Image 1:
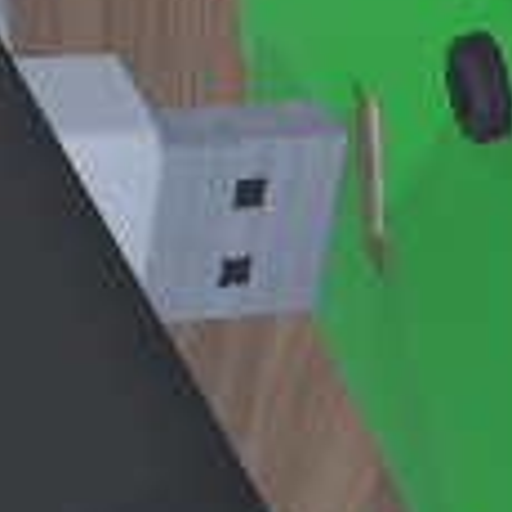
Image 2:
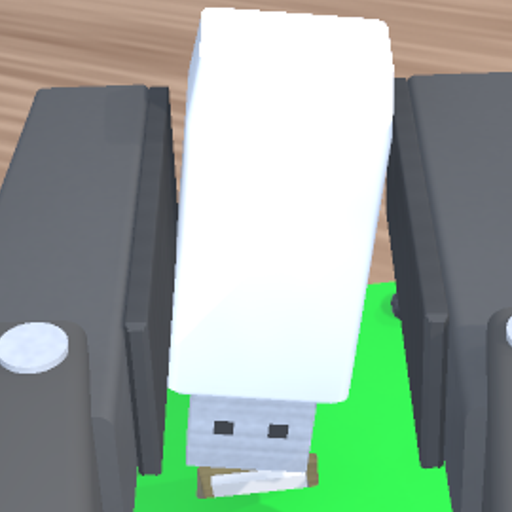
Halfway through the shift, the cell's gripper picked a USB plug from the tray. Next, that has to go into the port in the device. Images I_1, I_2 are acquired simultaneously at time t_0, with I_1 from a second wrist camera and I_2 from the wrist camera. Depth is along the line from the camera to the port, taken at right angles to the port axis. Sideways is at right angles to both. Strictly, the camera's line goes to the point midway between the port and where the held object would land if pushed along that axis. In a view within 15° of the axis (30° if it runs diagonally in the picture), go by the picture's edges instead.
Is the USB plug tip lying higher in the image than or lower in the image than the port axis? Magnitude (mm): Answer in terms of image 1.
0.6 mm lower

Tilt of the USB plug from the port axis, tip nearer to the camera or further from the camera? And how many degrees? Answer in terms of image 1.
10.7 degrees further

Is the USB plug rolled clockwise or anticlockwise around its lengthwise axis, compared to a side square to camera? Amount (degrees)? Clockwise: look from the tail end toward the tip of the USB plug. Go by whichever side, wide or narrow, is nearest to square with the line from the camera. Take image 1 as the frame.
33.3 degrees clockwise
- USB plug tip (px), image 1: (320, 204)
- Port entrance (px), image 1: (369, 181)
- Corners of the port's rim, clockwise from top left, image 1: (350, 71), (378, 112), (386, 287), (361, 243)
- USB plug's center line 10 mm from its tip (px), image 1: (159, 217)
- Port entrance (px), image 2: (257, 475)
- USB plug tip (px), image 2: (245, 454)
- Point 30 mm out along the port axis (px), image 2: (208, 233)
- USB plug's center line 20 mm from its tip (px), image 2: (264, 301)
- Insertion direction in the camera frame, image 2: [0.16, 0.84, 0.52]
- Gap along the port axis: 3.1 mm
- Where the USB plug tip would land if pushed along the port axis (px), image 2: (250, 476)
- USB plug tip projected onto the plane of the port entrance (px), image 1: (370, 191)

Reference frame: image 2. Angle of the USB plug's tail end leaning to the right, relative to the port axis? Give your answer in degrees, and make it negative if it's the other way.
13.0

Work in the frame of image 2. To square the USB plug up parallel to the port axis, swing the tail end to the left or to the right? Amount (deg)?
13.0 degrees left
